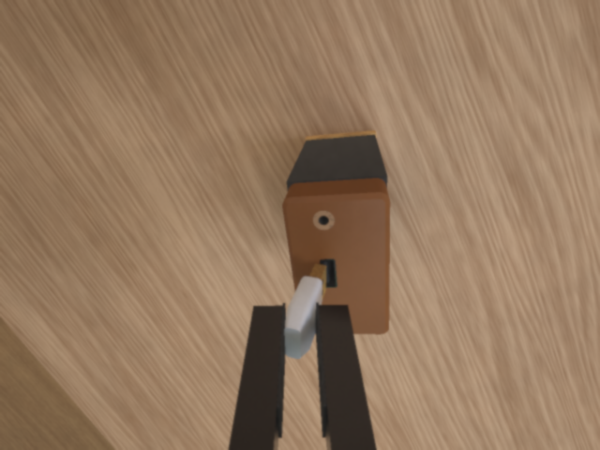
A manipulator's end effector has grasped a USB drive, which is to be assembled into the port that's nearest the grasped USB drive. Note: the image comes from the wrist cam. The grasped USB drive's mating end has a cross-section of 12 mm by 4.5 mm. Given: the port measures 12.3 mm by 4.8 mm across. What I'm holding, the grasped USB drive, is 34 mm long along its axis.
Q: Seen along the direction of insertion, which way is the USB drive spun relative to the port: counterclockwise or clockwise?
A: It's spun clockwise.
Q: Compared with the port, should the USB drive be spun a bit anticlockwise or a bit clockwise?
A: anticlockwise
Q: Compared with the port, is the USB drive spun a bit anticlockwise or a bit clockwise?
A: clockwise
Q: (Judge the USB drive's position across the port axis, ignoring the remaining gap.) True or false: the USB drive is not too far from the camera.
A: False
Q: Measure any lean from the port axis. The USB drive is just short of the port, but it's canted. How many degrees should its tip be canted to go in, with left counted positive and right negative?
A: +9.7°
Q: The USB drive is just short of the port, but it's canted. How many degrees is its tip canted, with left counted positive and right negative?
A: -9.7°
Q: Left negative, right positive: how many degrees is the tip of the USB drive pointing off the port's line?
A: 9.7°
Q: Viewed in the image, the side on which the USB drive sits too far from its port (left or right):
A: Left
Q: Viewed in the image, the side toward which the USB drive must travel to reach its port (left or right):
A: Right
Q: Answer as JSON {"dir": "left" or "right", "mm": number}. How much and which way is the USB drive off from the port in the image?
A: {"dir": "left", "mm": 2.9}
